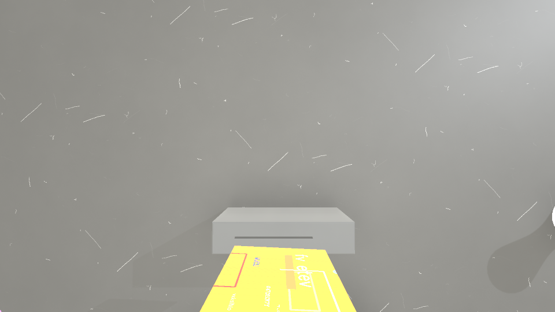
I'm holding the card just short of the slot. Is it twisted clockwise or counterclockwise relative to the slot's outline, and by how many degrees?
Clockwise, 2.6 degrees.
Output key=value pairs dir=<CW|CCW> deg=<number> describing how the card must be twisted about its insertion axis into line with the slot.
dir=CCW deg=2.6
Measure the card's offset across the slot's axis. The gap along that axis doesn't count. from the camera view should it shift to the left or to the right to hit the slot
to the left
